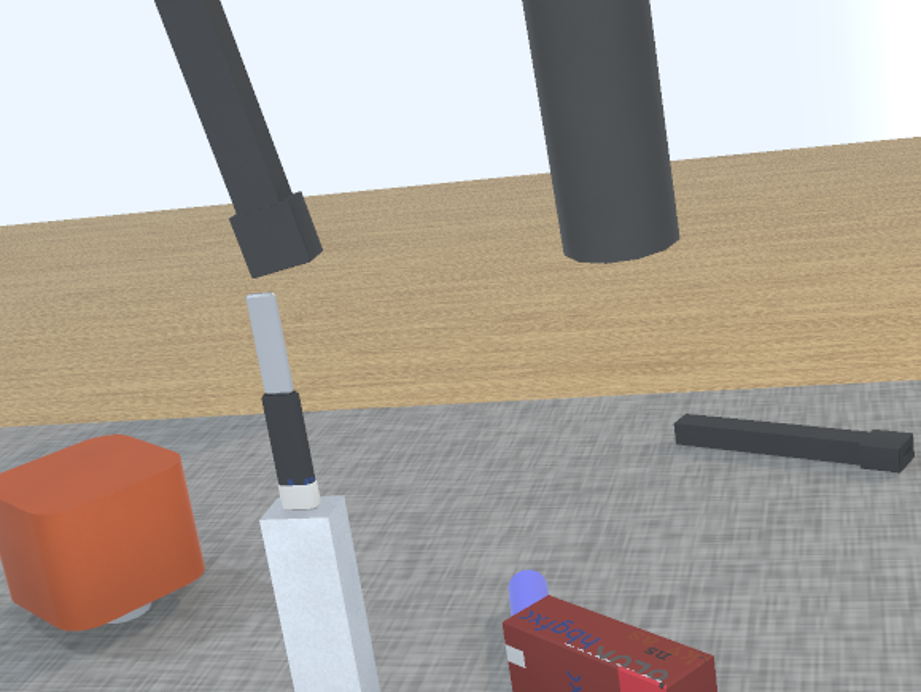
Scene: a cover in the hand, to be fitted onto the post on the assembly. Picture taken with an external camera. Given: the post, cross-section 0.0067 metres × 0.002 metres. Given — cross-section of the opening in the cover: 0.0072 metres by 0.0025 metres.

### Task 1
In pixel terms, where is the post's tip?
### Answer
(260, 293)
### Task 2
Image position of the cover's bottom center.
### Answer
(288, 265)
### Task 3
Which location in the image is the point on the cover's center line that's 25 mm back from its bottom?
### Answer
(243, 148)
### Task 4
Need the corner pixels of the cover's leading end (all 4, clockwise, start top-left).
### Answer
(251, 279), (266, 267), (324, 250), (311, 262)
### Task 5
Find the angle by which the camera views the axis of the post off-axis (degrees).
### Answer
76°
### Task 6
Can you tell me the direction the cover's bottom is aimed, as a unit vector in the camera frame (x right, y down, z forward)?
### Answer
[0.32, 0.91, 0.25]
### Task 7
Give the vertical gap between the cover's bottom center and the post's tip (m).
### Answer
0.009 m
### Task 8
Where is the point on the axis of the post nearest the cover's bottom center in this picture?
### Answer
(252, 254)
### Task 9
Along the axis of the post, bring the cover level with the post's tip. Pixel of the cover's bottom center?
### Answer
(295, 306)
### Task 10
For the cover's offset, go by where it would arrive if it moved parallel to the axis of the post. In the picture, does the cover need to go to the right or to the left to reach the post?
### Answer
It needs to go to the left.
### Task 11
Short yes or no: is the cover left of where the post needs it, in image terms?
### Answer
No
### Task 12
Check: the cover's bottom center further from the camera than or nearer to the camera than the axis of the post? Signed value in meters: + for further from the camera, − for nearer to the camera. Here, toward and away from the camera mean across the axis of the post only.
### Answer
-0.017
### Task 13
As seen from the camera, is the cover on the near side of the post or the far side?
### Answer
near
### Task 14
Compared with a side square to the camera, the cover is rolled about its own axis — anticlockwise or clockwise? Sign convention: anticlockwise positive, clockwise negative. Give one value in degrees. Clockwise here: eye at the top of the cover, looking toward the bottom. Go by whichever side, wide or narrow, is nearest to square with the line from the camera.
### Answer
-24
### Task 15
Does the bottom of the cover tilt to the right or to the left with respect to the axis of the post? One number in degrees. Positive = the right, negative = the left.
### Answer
10
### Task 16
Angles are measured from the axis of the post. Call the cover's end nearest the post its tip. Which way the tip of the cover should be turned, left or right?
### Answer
It should be turned to the left.
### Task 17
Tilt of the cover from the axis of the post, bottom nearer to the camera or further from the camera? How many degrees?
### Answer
nearer, 4°
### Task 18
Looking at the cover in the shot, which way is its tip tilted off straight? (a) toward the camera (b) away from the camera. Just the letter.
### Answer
a
